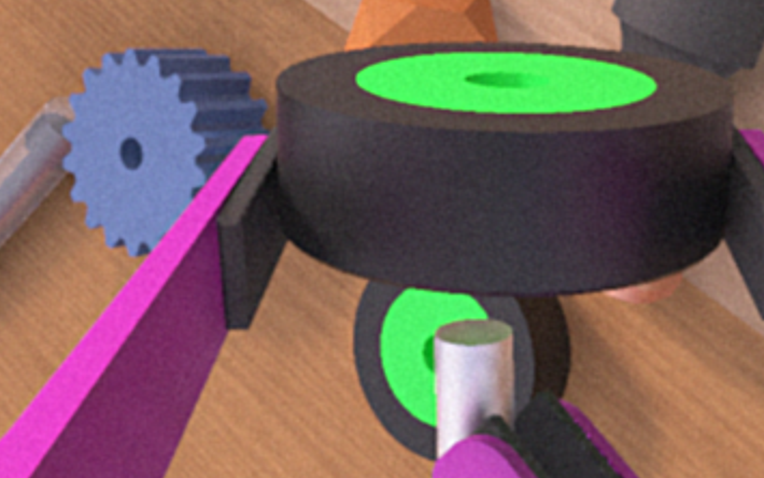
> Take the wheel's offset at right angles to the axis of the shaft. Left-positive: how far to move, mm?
3 mm

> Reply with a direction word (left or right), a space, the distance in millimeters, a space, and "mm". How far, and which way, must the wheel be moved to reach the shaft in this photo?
left 3 mm

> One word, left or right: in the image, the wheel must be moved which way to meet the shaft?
left

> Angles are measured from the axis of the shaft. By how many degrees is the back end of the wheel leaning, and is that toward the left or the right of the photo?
2°, toward the right.
